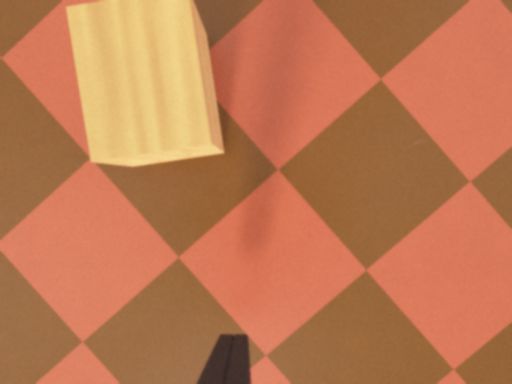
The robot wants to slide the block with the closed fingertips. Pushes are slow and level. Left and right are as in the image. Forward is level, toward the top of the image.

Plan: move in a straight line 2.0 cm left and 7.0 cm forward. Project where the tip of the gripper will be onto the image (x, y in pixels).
(173, 139)

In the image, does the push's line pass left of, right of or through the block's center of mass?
Through it

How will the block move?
It slides along with almost no turn.

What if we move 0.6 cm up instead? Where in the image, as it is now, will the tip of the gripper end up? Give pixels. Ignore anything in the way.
(233, 354)

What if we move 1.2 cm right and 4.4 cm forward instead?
(268, 216)

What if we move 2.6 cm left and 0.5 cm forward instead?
(158, 330)

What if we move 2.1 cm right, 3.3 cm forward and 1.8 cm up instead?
(304, 263)
